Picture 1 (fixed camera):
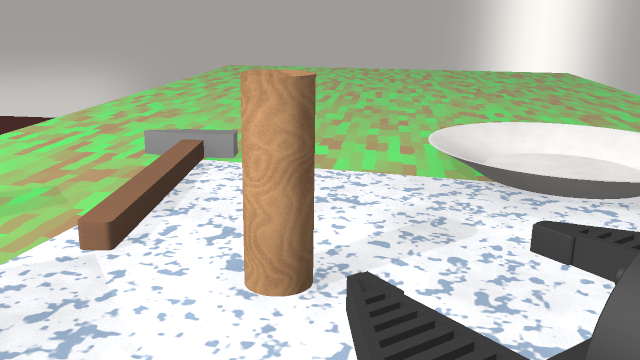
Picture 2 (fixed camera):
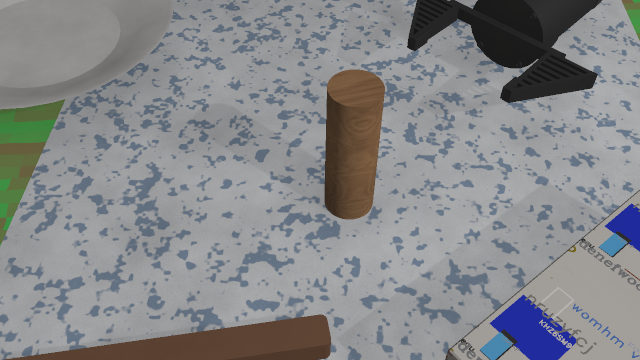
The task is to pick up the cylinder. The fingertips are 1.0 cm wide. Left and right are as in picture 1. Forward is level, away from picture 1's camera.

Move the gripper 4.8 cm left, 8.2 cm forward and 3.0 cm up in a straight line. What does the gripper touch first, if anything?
Nothing
